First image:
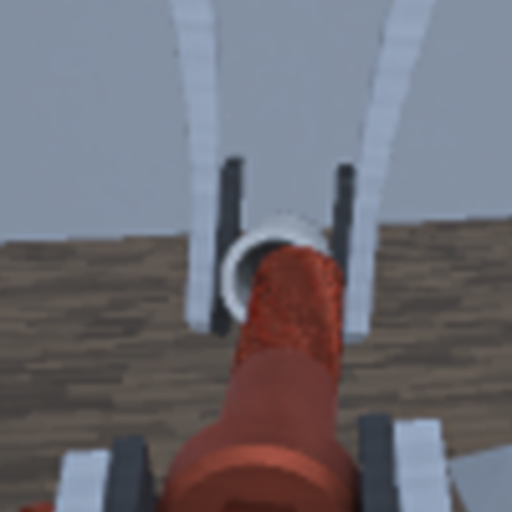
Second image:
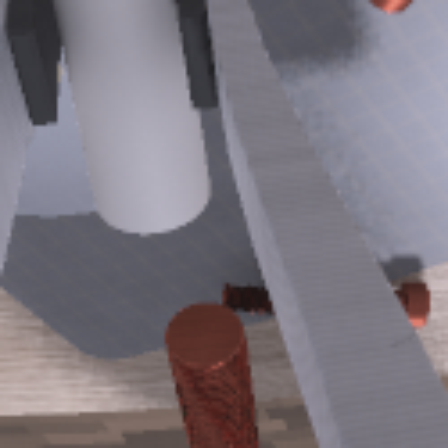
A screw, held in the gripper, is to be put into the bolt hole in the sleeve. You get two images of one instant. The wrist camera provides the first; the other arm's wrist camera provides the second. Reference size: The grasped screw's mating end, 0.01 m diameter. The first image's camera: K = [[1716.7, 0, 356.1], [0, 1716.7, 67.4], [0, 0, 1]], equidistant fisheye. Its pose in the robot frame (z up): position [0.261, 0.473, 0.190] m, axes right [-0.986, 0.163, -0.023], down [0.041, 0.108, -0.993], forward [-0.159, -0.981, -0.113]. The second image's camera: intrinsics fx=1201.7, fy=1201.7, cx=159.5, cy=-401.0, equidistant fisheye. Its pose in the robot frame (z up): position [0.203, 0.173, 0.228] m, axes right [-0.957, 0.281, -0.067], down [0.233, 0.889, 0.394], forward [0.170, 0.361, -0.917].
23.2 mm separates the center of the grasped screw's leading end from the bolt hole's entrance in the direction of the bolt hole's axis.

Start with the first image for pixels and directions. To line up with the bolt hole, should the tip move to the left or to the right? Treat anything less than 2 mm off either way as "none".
Left
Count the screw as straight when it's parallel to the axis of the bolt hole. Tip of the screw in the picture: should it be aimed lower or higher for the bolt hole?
lower
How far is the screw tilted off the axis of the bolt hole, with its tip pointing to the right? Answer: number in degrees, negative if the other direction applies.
2
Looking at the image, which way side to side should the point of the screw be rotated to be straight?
Left
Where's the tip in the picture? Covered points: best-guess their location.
(299, 288)
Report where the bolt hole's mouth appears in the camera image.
(275, 281)
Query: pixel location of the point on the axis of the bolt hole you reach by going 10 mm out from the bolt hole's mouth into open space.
(272, 288)
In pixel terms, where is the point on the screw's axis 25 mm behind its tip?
(286, 366)
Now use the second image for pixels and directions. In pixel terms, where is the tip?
(204, 333)
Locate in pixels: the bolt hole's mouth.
(152, 195)
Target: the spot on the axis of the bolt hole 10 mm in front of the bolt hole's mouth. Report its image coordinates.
(163, 256)
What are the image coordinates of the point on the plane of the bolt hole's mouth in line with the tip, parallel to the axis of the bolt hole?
(182, 200)
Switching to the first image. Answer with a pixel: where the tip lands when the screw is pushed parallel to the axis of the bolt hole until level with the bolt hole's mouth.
(303, 272)
